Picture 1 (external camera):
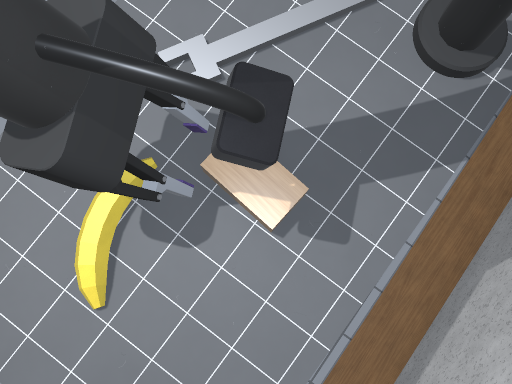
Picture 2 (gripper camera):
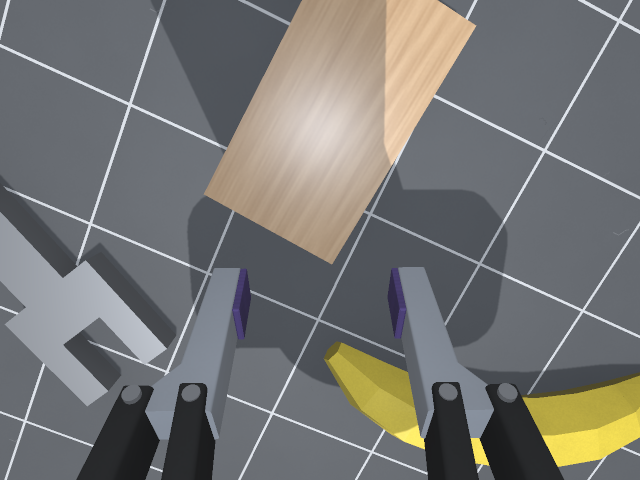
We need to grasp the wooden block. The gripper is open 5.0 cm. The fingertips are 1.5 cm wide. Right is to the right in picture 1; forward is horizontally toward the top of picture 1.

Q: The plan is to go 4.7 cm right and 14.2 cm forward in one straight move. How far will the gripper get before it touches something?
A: All the way
